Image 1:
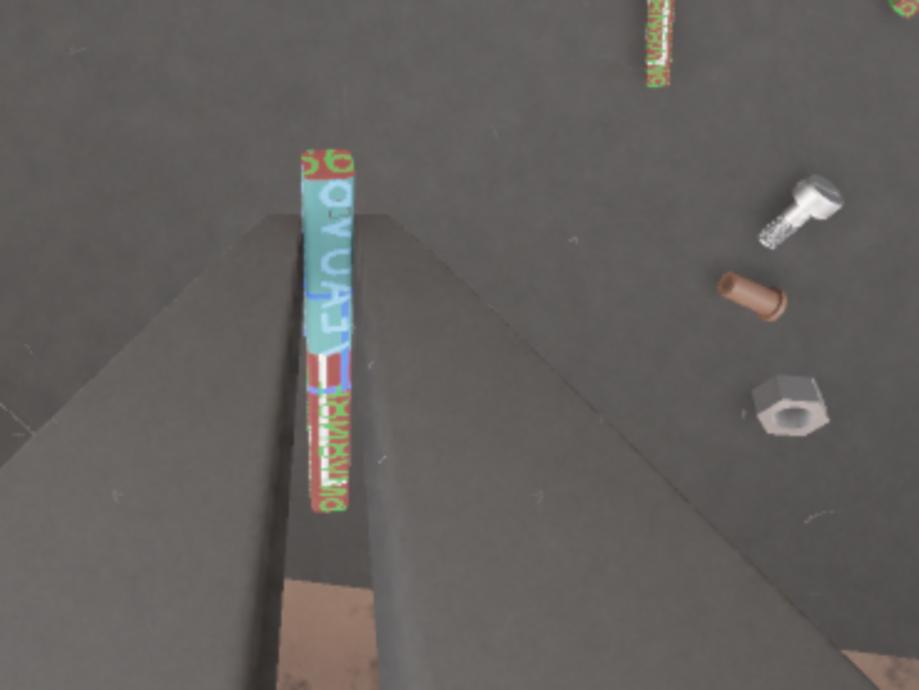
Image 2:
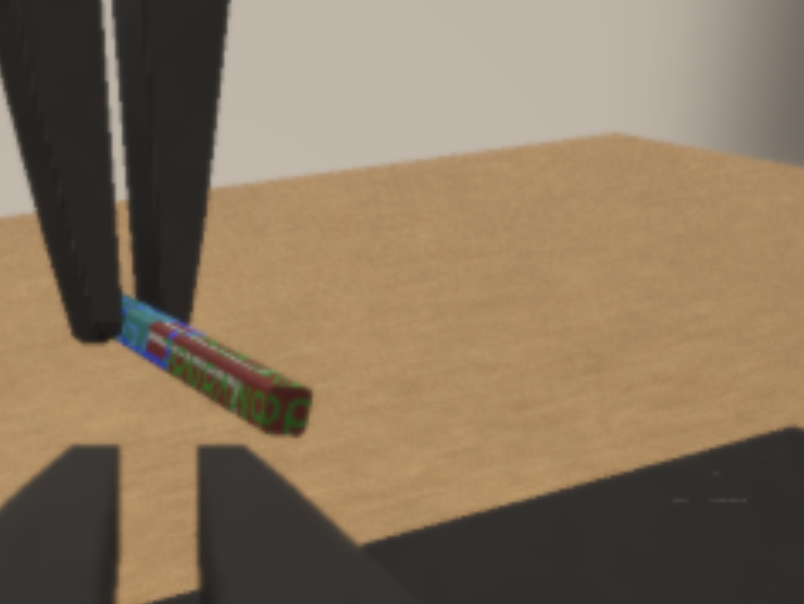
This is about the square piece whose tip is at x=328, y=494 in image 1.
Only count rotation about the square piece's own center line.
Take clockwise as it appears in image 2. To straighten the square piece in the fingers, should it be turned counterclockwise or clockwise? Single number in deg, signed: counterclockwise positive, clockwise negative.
6
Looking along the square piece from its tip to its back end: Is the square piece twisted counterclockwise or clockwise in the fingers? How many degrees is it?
clockwise, 6°
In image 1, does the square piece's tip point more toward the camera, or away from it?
away
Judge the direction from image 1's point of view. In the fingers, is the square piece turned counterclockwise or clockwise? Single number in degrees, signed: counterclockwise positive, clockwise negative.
6
